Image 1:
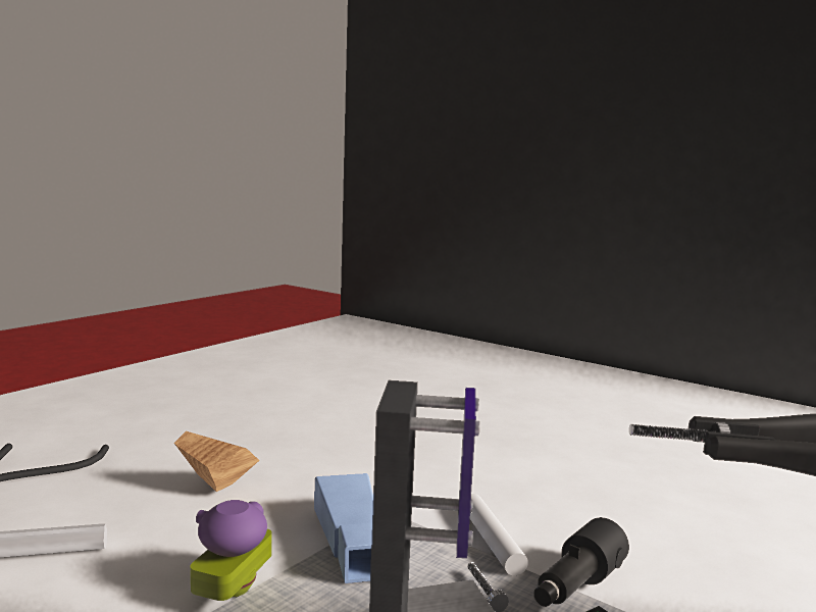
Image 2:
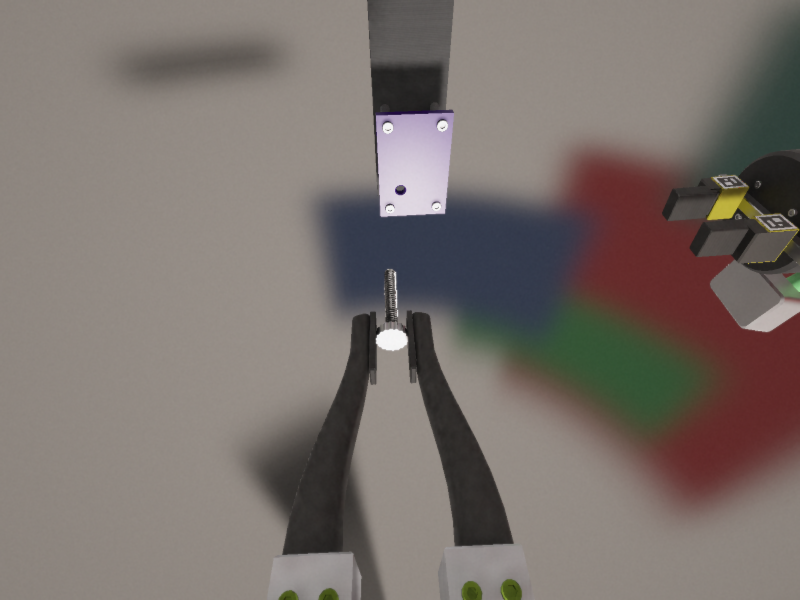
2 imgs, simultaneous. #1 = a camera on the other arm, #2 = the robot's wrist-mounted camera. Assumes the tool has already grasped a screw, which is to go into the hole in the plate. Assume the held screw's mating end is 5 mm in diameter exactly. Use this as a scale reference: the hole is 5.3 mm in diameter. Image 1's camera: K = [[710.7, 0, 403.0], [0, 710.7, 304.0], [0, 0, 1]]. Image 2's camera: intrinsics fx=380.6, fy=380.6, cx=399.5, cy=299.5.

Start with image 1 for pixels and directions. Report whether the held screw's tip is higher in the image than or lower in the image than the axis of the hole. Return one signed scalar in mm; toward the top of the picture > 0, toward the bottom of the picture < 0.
+7
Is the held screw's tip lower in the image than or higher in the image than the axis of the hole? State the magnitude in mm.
7 mm higher
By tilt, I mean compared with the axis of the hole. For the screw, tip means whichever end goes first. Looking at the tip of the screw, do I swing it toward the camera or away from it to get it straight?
Away
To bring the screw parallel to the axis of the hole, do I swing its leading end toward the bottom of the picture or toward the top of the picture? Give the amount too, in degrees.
1 deg down
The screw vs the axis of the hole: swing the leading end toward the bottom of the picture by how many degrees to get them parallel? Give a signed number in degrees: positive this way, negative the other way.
+1
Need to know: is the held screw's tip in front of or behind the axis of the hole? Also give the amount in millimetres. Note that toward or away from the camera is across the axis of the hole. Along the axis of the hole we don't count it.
9 mm behind
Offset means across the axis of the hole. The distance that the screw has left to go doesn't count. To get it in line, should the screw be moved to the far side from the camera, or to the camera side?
To the camera side, 9 mm.
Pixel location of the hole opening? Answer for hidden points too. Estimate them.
(473, 434)
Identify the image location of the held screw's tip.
(630, 429)
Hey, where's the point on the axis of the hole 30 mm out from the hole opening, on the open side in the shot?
(547, 440)
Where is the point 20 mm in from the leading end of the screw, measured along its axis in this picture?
(679, 433)
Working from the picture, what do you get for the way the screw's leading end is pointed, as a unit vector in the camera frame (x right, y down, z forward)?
[-1.00, -0.08, 0.03]
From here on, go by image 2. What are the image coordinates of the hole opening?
(400, 190)
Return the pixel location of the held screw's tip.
(389, 272)
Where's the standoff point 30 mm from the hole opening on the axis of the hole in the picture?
(405, 220)
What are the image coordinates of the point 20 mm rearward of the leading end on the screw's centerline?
(390, 304)
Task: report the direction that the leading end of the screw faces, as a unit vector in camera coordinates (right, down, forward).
[-0.04, -0.69, 0.72]
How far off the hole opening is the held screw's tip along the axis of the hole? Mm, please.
65 mm
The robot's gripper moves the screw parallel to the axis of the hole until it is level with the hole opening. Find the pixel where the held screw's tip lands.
(382, 196)
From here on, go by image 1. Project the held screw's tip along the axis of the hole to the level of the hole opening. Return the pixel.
(473, 418)
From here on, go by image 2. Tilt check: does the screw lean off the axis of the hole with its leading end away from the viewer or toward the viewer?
away
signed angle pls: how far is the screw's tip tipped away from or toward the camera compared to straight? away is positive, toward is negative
+2°
